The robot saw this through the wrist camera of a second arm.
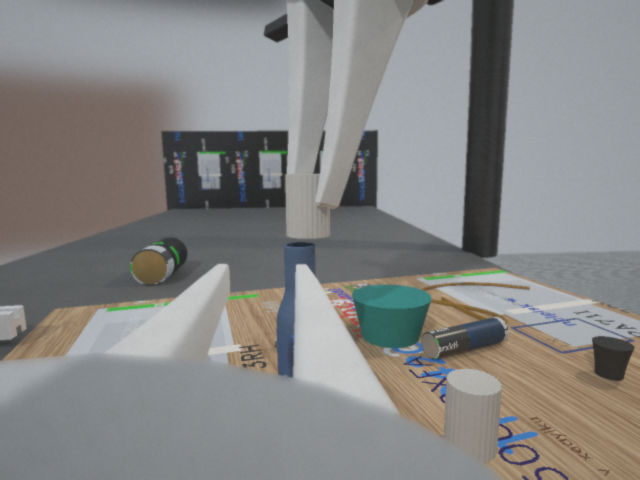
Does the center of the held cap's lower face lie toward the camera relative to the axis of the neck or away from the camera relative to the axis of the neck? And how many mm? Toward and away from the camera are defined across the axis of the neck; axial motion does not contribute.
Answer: Can't tell exactly from this view: probably between 2.0 mm toward and 8.0 mm away. A closer look or another angle would help.
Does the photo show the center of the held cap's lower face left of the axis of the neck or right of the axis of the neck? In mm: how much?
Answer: Right, 3.7 mm
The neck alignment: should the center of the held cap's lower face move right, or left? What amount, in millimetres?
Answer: Left, 3.7 mm
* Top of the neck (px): (299, 244)
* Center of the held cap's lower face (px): (308, 235)
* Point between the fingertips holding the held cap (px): (310, 205)
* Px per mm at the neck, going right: 2.4
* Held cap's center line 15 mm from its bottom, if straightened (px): (307, 199)
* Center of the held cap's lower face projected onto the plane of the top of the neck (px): (308, 243)
